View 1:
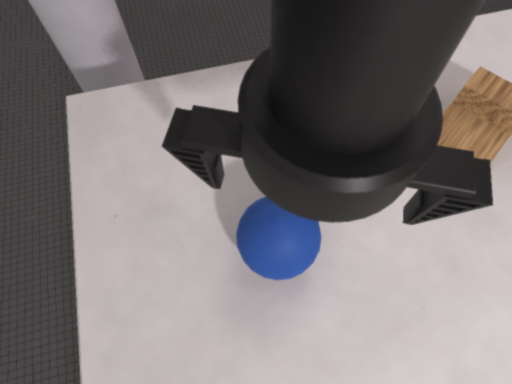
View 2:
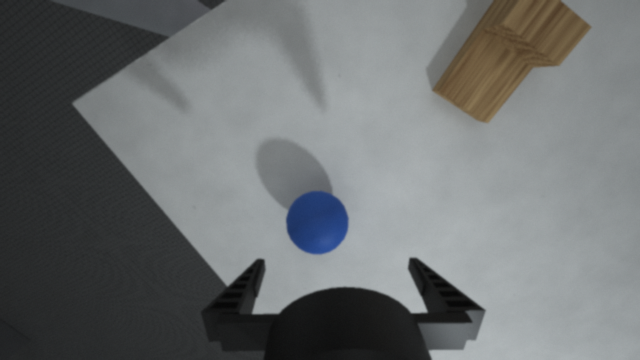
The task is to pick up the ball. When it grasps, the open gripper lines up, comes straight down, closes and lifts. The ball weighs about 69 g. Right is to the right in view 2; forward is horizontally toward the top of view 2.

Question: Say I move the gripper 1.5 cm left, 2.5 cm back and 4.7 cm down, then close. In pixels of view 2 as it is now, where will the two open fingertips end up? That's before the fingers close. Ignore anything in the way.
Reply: [262, 250] and [372, 249]

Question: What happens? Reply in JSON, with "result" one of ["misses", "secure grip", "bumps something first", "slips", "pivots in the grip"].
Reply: {"result": "slips"}
